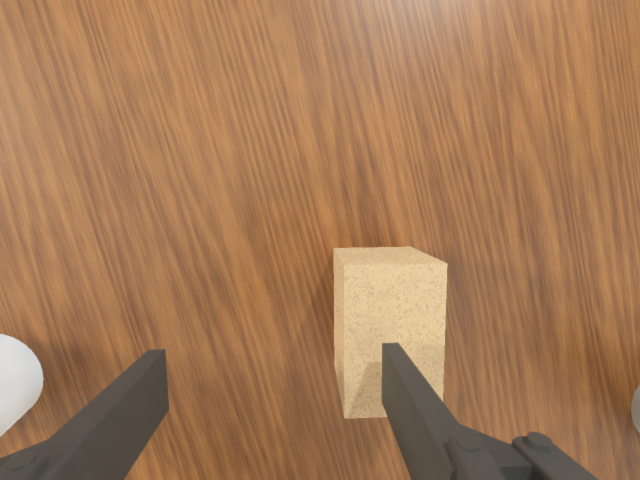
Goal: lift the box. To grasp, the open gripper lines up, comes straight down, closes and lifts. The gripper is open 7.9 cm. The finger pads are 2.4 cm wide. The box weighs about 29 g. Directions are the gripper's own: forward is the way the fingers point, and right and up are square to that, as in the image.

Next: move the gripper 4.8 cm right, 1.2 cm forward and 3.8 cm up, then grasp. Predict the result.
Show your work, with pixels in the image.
Open fingertips: (296, 267) and (493, 264)
Their height above the table: 4.2 cm
Way in: clear.
The fingers overlap it by 0.5 cm from their tips.
Width at the pads: 3.9 cm
Once gripped, the pads press on it head-on.
Weight: about 29 g
Center of mass: (381, 321), 2.6 cm horizontally from the middle of where it's gripped
The pads can hold that.
Answer: It's held firmly, and lifts cleanly.
